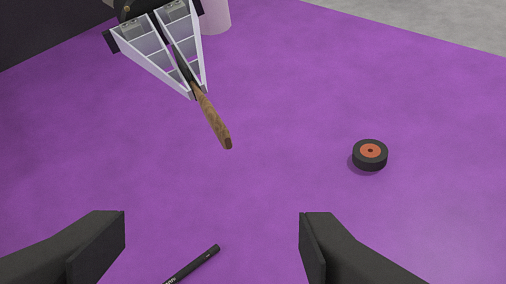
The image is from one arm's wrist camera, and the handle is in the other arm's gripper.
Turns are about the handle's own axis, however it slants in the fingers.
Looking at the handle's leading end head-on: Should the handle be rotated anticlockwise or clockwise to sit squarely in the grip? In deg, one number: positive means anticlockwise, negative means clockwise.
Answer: 4
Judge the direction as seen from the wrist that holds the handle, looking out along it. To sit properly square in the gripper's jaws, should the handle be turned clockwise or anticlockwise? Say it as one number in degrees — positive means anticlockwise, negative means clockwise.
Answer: -4
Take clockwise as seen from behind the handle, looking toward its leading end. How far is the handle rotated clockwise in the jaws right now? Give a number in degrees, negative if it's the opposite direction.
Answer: -4
